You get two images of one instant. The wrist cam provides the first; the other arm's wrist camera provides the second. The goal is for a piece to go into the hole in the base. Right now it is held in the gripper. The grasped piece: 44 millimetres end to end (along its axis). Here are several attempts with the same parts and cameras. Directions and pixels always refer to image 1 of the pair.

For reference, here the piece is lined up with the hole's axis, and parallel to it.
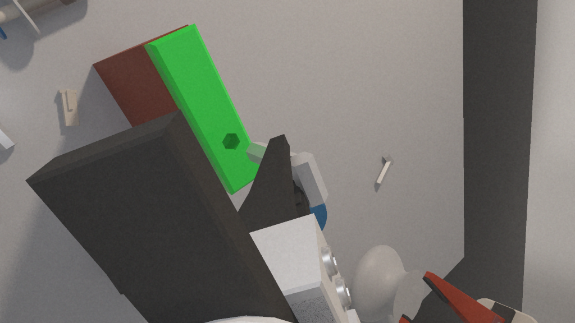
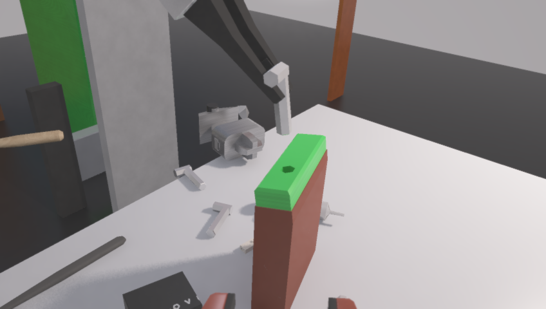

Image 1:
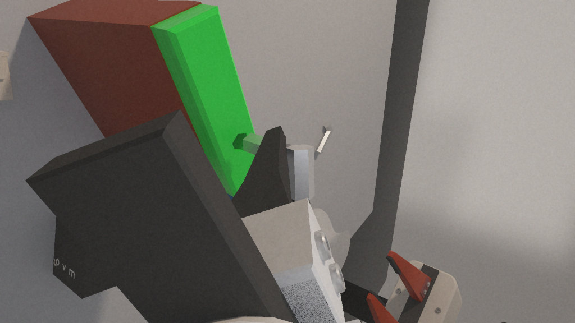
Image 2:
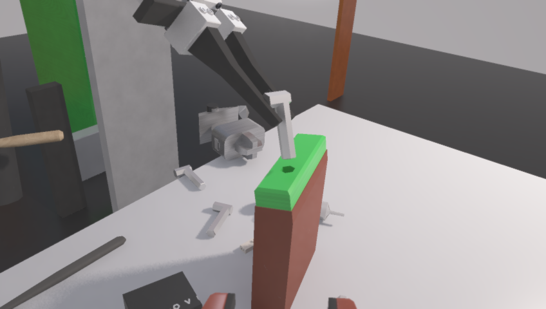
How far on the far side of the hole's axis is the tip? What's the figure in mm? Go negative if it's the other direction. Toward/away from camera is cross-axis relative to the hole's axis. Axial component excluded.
-1.1
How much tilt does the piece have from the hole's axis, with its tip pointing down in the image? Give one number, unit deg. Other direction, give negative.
+2
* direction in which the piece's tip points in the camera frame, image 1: [-0.54, -0.20, 0.82]

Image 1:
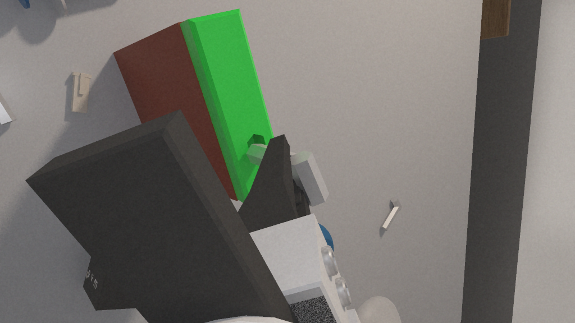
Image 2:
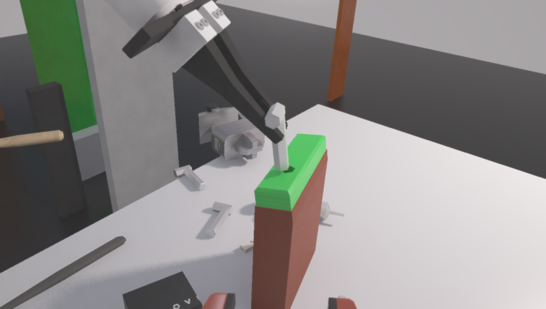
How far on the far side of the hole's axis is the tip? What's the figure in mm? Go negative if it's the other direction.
-0.4
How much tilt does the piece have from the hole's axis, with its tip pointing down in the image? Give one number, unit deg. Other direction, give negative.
0
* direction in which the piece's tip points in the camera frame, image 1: [-0.53, -0.17, 0.83]
